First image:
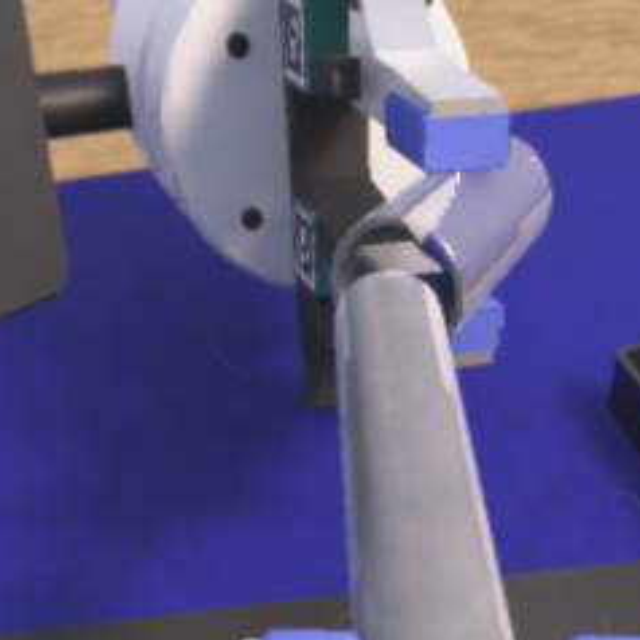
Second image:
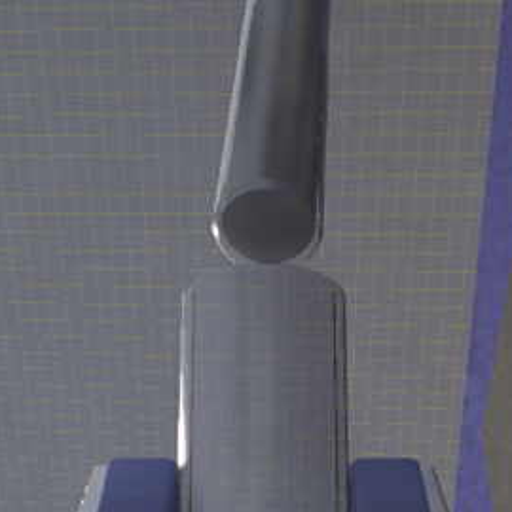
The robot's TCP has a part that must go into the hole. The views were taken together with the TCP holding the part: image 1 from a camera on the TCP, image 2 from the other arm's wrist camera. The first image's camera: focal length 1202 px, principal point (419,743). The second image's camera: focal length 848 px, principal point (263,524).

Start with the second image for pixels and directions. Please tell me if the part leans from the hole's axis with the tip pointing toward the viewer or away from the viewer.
Toward
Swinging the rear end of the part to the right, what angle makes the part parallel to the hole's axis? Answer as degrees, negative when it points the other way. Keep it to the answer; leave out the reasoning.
-4
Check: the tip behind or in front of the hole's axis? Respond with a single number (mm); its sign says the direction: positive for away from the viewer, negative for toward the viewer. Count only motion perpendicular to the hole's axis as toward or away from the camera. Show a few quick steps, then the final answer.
The second image: tip at (267,233), hole at (263,300)
The first image: tip at (388,321), hole at (395,290)
Let g be the gap along the axis, d the offset away from the second image's camera, and s the offset to the right in the second image
s ≈ 0.5 mm
In the second image it looks 9.0 mm out along the axis: 0.9 g - 0.44 d = 9.0
In the first image it looks 2.4 mm across the axis (down is positive): 0.71 d + 0.71 s = 2.4
Solving: g = 11.4 mm, d = 2.9 mm
Final answer: 2.9
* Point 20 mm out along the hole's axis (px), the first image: (348,336)
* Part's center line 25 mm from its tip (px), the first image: (399,402)
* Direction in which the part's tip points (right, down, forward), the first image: [-0.08, -0.68, 0.73]
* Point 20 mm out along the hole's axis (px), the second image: (263,165)
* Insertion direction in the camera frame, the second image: [0.00, 0.98, -0.19]
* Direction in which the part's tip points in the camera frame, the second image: [-0.07, 0.83, -0.56]
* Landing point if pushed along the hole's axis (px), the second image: (267,309)
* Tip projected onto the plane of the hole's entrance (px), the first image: (413,296)
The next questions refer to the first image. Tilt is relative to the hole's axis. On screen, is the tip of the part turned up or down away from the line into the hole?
up
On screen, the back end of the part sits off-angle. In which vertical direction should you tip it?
Up
